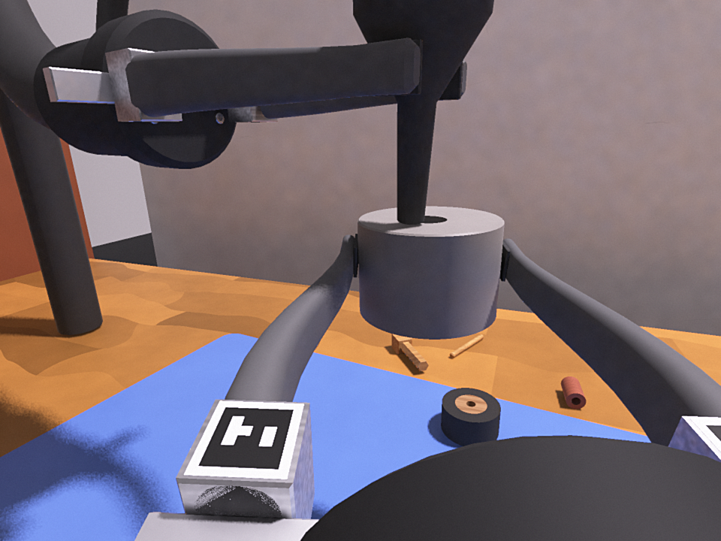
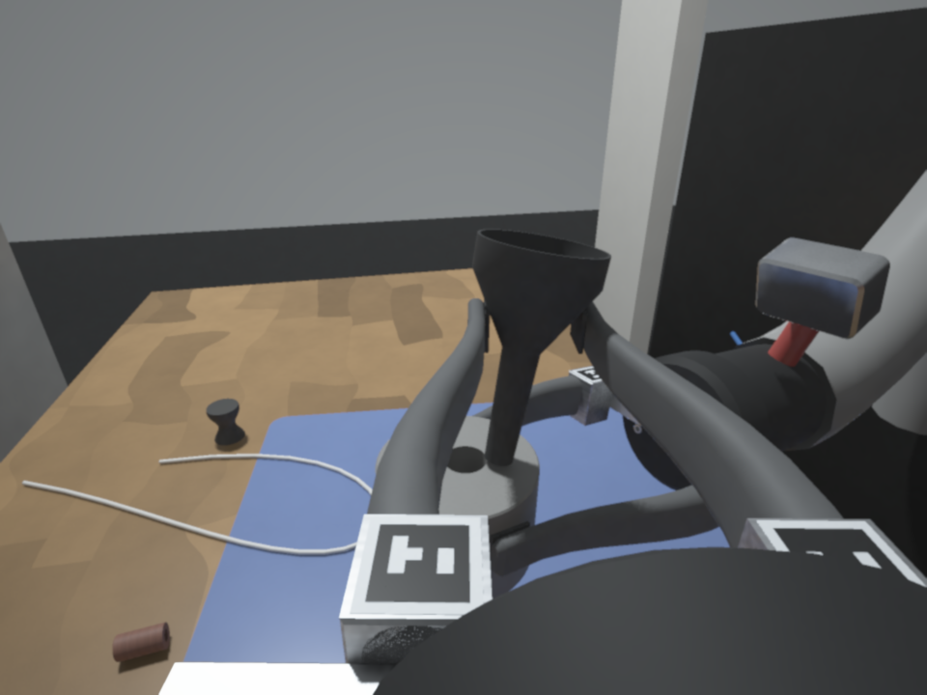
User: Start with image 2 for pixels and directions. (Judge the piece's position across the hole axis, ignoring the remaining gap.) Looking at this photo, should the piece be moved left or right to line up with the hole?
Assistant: It should be moved left.
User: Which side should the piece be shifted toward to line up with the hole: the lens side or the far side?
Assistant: the far side
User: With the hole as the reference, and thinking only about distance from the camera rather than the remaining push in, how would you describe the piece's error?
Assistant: Closer to the camera than the target
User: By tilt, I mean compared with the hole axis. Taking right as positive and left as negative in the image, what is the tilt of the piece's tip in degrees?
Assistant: -8°
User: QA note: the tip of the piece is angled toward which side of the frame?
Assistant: Left
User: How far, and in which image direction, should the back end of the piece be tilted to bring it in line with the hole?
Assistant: 8° to the left
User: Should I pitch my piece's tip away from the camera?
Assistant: Yes.
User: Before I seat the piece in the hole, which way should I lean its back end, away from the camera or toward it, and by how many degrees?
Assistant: Toward the camera, by 7 degrees.
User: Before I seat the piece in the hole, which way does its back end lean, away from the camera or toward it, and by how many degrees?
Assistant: Away from the camera, by 7 degrees.
